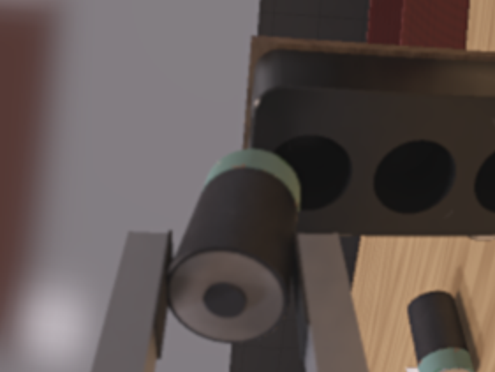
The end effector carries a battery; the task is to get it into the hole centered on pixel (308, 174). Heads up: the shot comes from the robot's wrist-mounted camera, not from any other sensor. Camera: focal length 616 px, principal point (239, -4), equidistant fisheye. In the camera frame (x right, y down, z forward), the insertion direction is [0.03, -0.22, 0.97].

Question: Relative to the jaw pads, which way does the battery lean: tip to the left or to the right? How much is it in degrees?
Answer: right, 7.3°

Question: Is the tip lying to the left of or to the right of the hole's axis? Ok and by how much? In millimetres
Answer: left, 16.5 mm

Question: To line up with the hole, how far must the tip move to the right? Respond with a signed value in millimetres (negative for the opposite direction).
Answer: +16.5

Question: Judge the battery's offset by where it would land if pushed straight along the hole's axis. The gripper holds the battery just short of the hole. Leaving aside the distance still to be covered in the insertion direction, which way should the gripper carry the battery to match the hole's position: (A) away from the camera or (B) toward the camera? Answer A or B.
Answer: A

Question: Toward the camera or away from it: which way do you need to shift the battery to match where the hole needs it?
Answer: Away

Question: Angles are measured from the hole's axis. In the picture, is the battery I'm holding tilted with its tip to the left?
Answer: No

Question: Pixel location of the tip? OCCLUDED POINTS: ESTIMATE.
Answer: (252, 191)

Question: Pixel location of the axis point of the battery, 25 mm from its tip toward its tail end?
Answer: (241, 237)

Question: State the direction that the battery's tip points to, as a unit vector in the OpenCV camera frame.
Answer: [0.13, -0.16, 0.98]

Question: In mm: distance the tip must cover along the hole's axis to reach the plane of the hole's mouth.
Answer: 15.8 mm

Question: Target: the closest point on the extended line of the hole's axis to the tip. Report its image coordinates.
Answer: (312, 201)

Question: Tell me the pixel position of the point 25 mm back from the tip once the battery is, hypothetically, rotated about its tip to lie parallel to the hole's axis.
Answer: (250, 243)
